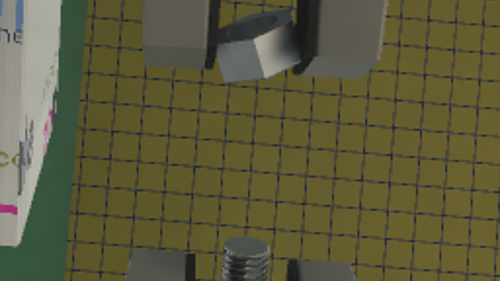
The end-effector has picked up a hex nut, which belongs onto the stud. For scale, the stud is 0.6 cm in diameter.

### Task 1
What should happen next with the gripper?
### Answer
Tilt the hex nut's back end 21 degrees right and 2 degrees away from the camera, pivoting on its leading end. Shift the hex nut 4 mm toward the camera. Then push it straight on.

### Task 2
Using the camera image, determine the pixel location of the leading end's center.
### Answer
(263, 66)

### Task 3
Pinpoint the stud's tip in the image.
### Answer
(247, 245)

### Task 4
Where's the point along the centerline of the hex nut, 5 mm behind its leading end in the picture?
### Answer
(251, 27)

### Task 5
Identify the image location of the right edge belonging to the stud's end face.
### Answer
(270, 248)

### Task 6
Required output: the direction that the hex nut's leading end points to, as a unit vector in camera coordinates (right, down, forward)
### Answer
[0.31, 0.85, 0.42]

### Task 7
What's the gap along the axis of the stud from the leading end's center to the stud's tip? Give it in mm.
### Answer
22 mm

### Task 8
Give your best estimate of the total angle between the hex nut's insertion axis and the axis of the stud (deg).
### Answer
21 degrees
